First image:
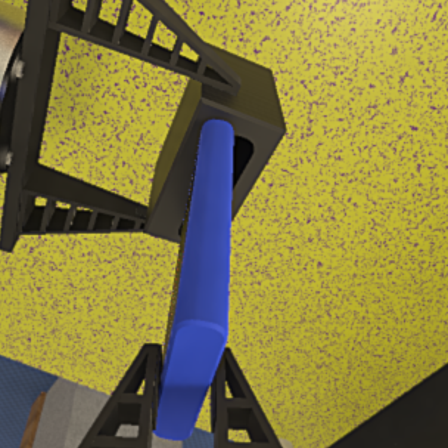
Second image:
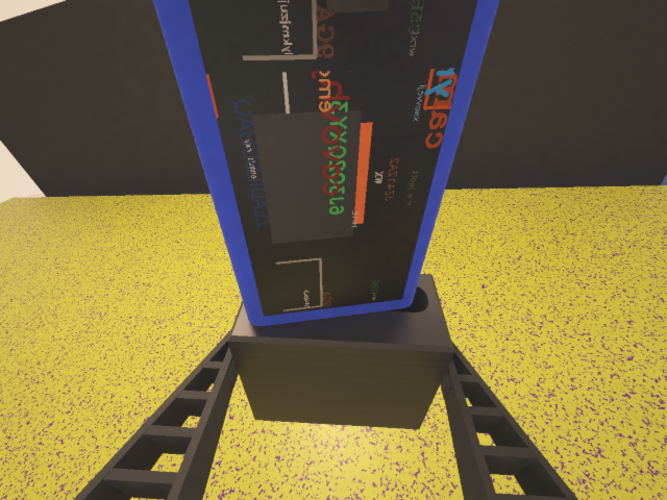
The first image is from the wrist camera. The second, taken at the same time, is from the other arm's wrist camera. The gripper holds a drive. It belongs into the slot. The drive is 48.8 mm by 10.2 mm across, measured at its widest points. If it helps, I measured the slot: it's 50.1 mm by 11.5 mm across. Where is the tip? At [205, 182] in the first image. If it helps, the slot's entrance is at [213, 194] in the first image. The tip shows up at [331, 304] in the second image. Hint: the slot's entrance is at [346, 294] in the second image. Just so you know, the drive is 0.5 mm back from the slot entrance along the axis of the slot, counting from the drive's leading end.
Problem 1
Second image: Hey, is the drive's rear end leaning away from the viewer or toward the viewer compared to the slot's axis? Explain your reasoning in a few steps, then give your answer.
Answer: Tip at [331, 304]
50 mm back along its center line: [333, 138]
If it were straight, that would be at [333, 133]
The difference has a component of 4.4 px toward the viewer
At about 1.79 px/mm, that's 4.4 / 1.79 = 2.5 mm
Its rear end leans asin(2.5 / 50) = 3° that way, so its tip points away from the viewer
So: toward
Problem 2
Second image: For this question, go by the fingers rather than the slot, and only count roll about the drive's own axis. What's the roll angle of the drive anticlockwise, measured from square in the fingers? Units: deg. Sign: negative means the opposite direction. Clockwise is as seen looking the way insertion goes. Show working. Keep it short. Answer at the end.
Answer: Across its tip, its midline runs from [250, 314] to [408, 295]
Square in the fingers, that would run from [251, 323] to [404, 287]
So it's rolled about 8° clockwise
So: -8
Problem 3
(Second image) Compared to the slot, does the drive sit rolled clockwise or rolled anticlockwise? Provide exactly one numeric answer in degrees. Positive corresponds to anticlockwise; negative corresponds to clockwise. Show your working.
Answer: Across its tip, its midline runs from [250, 314] to [408, 295]
Matched to the slot, that would run from [253, 300] to [411, 308]
So it's rolled about 12° anticlockwise
So: +12
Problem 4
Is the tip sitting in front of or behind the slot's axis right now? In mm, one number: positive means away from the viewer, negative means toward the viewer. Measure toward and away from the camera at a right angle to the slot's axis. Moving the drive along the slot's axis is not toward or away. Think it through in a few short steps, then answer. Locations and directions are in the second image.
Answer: The second image: tip at [331, 304], slot at [346, 294]
The first image: tip at [205, 182], slot at [213, 194]
Let g be the gap along the axis, d the offset away from the second image's camera, and s the offset to the right in the second image
s ≈ -4.3 mm
In the second image it looks -3.1 mm out along the axis: 0.68 g + 0.73 d + 0.02 s = -3.1
In the first image it looks -2.5 mm across the axis (right is positive): 0.92 d - 0.38 s = -2.5
Solving: g = 0.4 mm, d = -4.5 mm
So: -4.5
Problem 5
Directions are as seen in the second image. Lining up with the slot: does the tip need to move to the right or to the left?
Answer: right
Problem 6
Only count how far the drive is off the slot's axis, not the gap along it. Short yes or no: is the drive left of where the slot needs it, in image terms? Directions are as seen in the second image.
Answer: Yes
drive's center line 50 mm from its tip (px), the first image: [194, 290]
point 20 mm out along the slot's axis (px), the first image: [212, 231]
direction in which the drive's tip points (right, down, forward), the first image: [0.09, -0.65, 0.75]
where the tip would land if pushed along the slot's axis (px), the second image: [331, 305]
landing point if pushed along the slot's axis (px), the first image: [205, 181]
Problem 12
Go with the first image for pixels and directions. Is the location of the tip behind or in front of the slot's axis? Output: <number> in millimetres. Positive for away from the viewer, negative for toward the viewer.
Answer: -5.6
